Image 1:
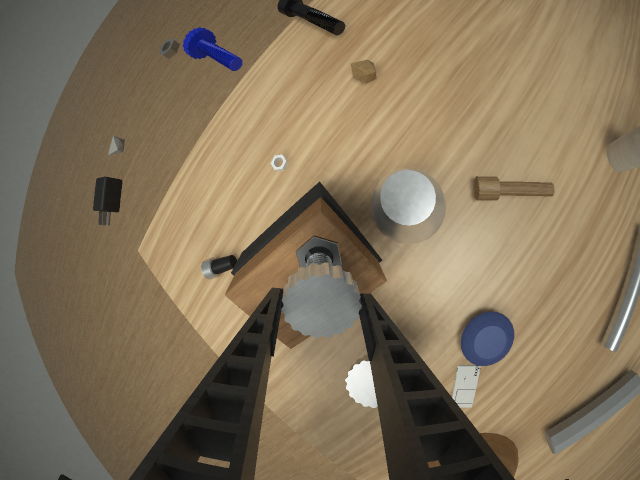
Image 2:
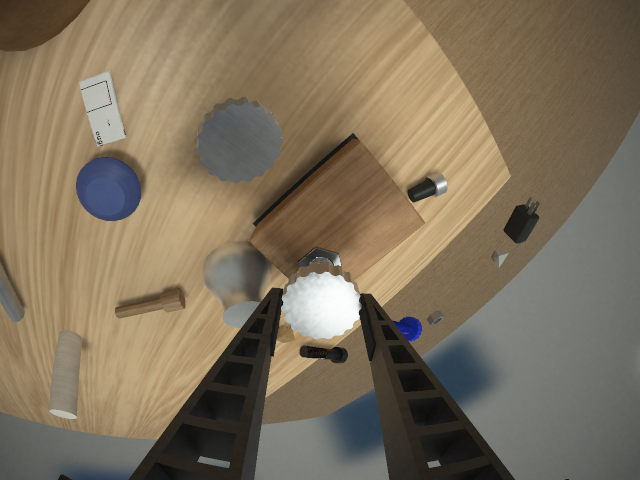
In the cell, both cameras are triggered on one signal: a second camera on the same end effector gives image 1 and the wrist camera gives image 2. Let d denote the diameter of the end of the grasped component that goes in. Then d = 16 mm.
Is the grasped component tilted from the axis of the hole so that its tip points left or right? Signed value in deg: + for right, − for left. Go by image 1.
-1

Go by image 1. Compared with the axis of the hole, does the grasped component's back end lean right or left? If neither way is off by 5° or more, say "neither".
neither

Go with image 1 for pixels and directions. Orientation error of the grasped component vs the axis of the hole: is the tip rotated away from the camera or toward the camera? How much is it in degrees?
toward, 3°

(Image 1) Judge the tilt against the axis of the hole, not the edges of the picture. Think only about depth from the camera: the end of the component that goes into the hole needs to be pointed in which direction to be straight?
Away from the camera

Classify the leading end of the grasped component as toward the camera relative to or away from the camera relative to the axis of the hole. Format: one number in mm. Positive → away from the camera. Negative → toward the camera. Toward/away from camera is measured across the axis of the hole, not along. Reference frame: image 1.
1.8

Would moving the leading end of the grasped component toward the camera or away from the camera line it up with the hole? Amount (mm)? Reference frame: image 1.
toward, 1.8 mm
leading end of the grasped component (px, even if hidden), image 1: (319, 263)
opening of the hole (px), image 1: (319, 259)
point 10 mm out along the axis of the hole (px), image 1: (319, 266)
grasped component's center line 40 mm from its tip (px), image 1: (321, 303)
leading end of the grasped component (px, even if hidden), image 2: (321, 268)
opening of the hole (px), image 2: (320, 269)
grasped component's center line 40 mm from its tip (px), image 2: (321, 302)
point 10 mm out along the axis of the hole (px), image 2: (321, 277)
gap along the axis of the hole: 2.0 mm
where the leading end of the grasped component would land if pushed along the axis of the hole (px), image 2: (321, 267)
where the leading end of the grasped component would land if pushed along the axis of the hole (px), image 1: (319, 262)
